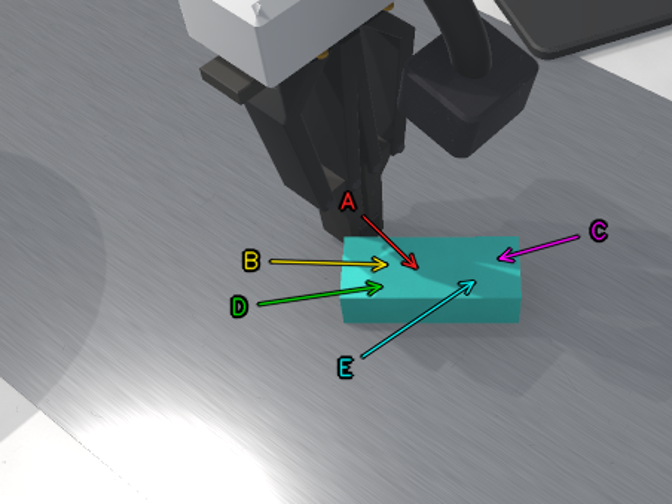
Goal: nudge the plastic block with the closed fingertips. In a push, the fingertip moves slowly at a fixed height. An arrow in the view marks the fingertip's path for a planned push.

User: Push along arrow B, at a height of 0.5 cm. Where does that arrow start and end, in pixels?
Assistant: From [271, 261] to [385, 264]

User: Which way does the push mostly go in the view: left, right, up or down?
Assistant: right

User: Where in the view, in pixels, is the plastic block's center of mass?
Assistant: [431, 279]

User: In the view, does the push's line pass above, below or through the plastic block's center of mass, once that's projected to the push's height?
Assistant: Above it

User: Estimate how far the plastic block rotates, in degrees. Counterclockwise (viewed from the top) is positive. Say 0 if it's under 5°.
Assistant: -15
